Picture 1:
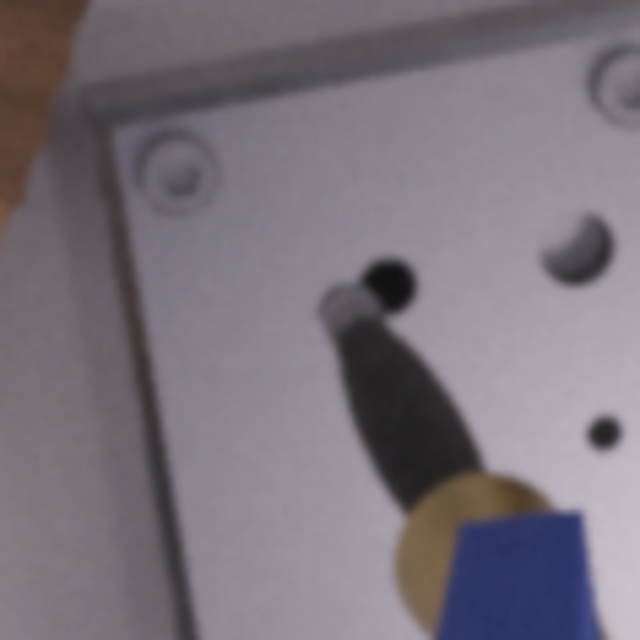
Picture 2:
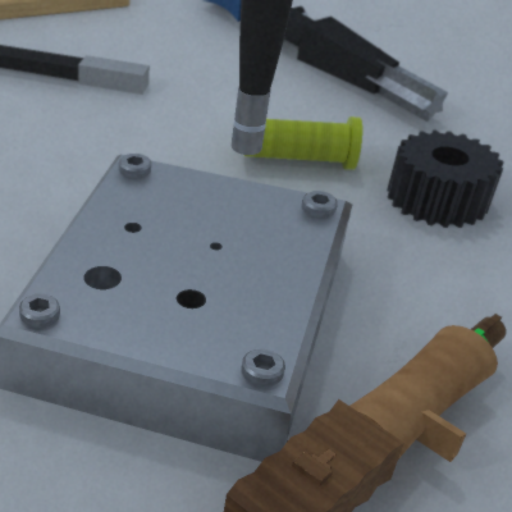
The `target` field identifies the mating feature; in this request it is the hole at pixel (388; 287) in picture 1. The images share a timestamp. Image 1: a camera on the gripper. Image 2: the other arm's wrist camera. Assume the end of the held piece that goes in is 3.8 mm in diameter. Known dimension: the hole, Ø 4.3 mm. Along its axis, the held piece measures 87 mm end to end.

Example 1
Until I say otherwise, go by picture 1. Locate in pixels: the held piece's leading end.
[346, 309]

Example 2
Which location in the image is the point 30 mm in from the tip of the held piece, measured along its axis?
[431, 465]

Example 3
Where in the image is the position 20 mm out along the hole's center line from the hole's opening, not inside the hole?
[435, 354]

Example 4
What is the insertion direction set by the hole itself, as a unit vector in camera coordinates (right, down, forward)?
[-0.22, -0.11, 0.97]

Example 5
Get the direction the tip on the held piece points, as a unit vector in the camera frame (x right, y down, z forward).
[-0.23, -0.16, 0.96]

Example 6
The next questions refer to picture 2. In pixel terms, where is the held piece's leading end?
[246, 147]

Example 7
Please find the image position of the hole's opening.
[191, 299]

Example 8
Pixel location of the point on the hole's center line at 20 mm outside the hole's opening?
[201, 190]

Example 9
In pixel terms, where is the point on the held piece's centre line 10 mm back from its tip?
[257, 69]

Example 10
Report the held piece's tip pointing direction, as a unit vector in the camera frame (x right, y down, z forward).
[-0.04, 0.76, 0.65]

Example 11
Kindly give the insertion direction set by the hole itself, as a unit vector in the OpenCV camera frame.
[-0.02, 0.73, 0.68]

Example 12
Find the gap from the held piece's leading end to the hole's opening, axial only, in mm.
32.5 mm

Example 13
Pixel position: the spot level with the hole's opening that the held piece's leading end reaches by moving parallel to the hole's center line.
[221, 341]

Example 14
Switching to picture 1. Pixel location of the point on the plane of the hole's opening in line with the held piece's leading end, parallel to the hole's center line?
[281, 204]

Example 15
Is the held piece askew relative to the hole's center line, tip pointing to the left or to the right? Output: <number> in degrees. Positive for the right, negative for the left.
0

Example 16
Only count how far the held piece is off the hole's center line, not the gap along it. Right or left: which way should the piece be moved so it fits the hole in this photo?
right

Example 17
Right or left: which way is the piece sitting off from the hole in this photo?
left

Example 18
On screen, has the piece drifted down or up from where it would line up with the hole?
Up

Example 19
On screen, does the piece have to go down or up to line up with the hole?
Down

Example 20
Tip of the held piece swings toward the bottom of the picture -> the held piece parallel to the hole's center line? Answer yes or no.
Yes
